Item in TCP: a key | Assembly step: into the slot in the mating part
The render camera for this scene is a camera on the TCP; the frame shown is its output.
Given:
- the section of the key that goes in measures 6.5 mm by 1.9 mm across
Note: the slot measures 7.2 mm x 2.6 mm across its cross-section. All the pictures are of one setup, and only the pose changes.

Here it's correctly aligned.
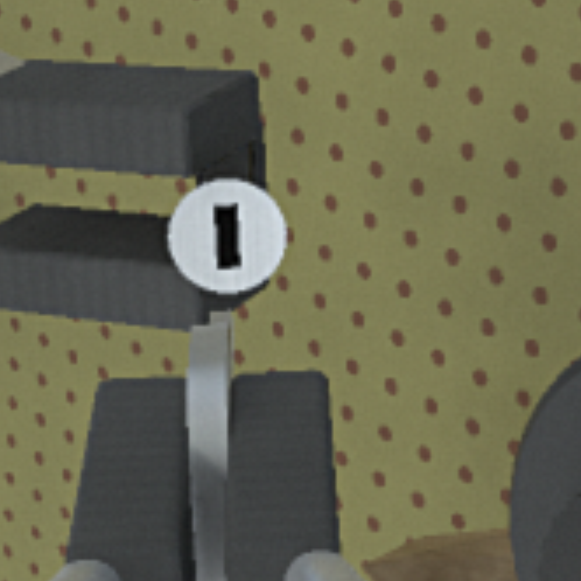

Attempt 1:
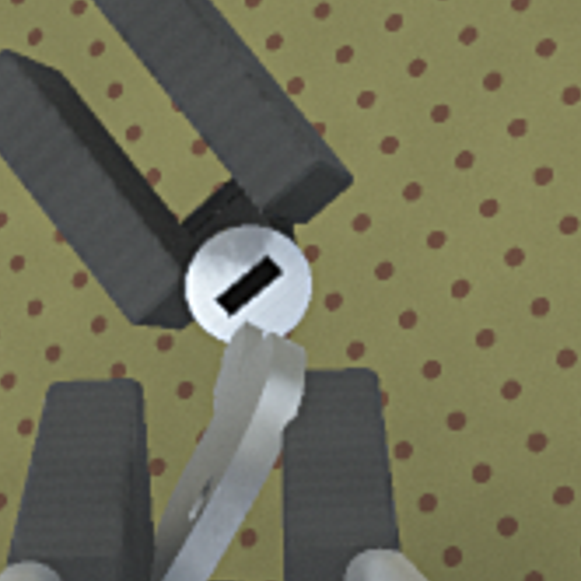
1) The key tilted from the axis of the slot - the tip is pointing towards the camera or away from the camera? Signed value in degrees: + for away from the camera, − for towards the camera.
+1

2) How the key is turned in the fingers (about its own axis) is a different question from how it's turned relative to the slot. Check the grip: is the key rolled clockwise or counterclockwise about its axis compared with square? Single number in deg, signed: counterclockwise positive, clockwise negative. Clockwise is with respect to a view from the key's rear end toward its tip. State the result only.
-31
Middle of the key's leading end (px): (239, 343)
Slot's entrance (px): (248, 286)
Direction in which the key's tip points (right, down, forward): [0.10, -0.39, 0.92]
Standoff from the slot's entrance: 14.1 mm

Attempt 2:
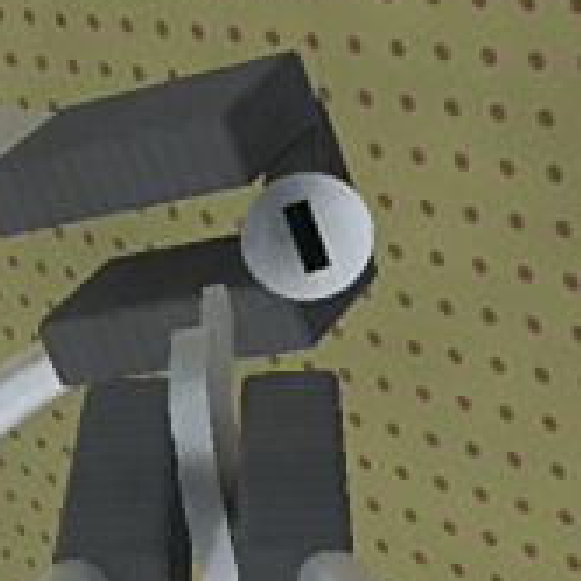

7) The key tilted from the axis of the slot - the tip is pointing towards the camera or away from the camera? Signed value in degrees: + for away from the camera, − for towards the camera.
-6

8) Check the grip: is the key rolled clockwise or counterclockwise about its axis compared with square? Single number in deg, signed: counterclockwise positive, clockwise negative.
+8
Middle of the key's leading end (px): (219, 302)
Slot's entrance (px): (307, 236)
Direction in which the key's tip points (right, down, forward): [0.05, -0.51, 0.86]
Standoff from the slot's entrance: 4.3 mm

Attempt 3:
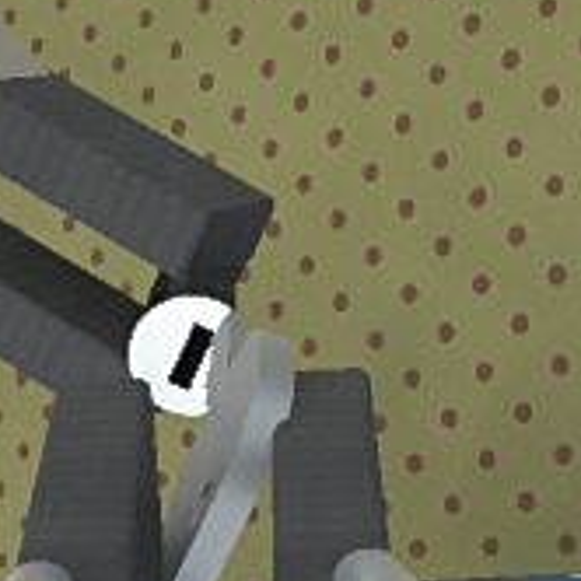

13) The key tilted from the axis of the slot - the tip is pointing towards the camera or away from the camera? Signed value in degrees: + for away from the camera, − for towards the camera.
0

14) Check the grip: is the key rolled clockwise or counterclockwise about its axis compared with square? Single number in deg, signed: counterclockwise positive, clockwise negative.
-27
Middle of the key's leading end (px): (226, 332)
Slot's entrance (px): (191, 356)
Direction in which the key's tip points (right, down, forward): [0.06, -0.42, 0.90]
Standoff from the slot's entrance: 10.1 mm

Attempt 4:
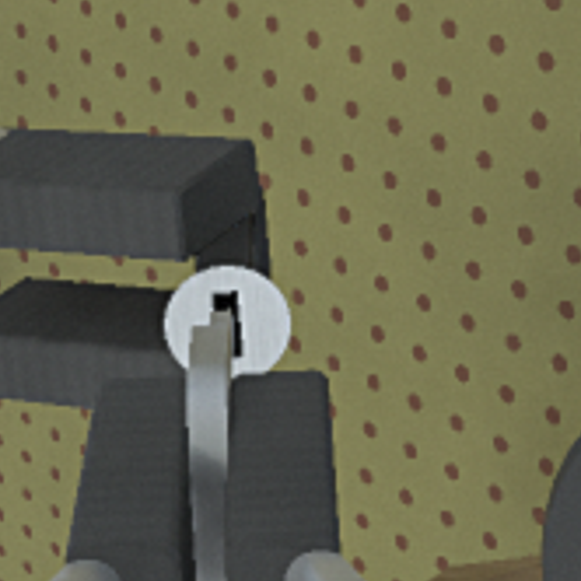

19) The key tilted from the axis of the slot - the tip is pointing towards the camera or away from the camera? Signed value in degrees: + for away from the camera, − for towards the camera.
+2

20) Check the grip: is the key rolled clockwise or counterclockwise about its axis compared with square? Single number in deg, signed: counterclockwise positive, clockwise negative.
0
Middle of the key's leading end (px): (222, 332)
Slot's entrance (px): (227, 325)
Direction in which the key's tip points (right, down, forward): [0.06, -0.42, 0.90]
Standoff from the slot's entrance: 10.5 mm
